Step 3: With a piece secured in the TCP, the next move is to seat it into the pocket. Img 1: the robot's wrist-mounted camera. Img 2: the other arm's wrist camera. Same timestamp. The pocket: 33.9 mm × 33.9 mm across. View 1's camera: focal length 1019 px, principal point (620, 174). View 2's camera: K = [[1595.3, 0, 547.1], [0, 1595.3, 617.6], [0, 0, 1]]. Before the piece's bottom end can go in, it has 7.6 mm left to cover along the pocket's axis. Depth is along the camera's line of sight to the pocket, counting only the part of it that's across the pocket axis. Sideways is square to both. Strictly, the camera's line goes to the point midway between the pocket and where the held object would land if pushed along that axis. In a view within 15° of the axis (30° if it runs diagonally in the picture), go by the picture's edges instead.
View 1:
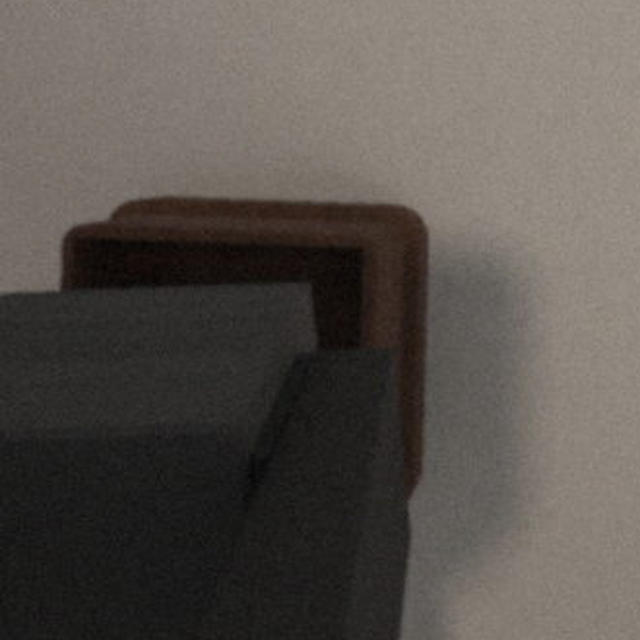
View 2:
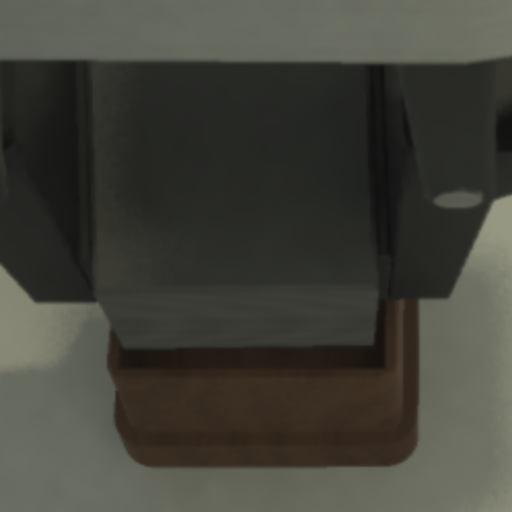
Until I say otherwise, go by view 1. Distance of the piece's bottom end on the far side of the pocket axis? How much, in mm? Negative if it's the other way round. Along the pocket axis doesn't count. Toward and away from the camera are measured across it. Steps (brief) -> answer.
View 1: leading end at (182, 412), pocket at (215, 387)
View 2: leading end at (246, 227), pocket at (257, 256)
Let g be the gap along the axis, d the offset away from view 1's camera, and s the offset downward in view 1
s ≈ 0.5 mm
In view 1 it looks 4.1 mm out along the axis: 0.44 g + 0.9 d = 4.1
In view 2 it looks 3.7 mm out along the axis: 0.57 g - 0.29 d - 0.77 s = 3.7
Solving: g = 7.6 mm, d = 0.8 mm
Final answer: +0.8
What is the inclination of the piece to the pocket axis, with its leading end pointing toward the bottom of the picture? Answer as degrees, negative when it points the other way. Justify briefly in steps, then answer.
Leading end at (182, 412)
20 mm back along its center line: (108, 535)
If it were straight, that would be at (85, 473)
The difference has a component of 65.8 px toward the bottom of the picture
At about 11.05 px/mm, that's 65.8 / 11.05 = 6.0 mm
Its tail end leans asin(6.0 / 20) = 17° that way, so its leading end points toward the top of the picture
Final answer: -17
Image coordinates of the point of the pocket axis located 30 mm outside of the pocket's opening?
(75, 472)
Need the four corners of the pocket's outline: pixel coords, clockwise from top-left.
(72, 237), (363, 247), (356, 535), (69, 524)
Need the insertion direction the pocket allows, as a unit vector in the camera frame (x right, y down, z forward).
[0.01, -0.04, 1.00]
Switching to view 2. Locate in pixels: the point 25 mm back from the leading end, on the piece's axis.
(233, 158)
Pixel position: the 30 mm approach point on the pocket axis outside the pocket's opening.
(224, 105)
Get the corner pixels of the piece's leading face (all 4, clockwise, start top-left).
(122, 112), (359, 113), (368, 341), (129, 345)
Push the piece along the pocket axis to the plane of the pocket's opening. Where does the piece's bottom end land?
(253, 262)
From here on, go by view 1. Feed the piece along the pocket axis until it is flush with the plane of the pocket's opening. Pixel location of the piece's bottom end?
(211, 394)
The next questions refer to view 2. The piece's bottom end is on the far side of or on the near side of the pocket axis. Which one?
near side
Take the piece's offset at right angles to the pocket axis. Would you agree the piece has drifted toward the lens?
Yes
